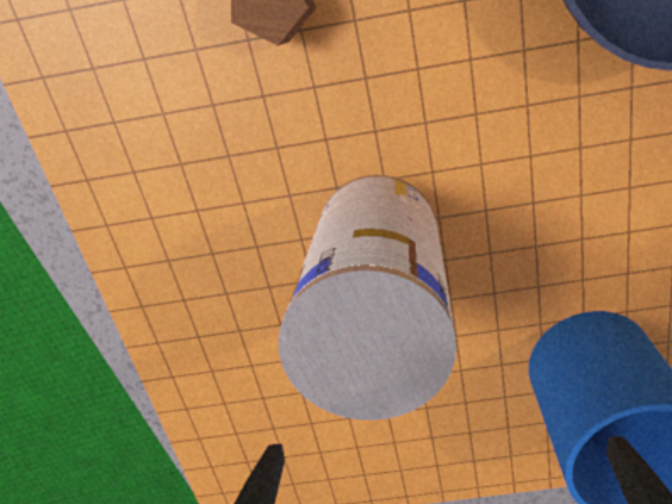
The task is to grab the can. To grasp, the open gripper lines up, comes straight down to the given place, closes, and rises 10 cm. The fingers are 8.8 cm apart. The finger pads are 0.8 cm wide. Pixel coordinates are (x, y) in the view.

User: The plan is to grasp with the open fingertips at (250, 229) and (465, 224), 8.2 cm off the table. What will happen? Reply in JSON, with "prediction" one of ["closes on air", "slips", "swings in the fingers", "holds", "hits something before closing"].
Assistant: {"prediction": "slips"}
